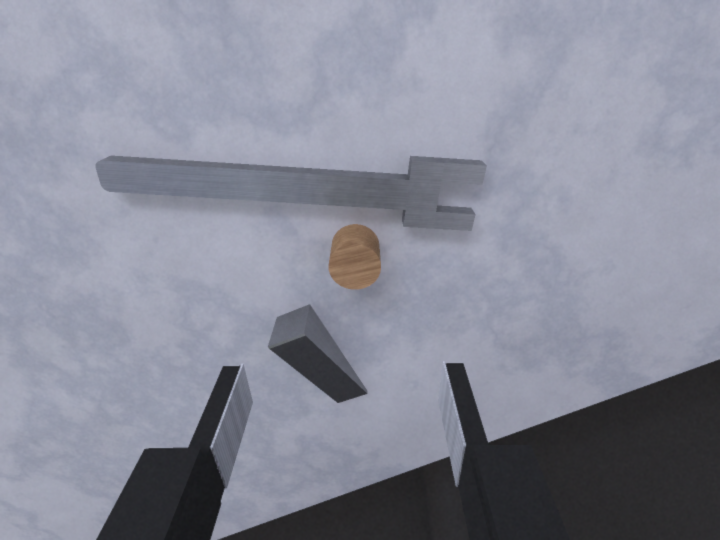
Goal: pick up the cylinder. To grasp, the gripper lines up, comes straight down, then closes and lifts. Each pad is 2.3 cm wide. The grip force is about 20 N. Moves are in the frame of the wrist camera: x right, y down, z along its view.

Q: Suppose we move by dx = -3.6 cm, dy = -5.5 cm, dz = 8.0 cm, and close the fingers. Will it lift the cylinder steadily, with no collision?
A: No.
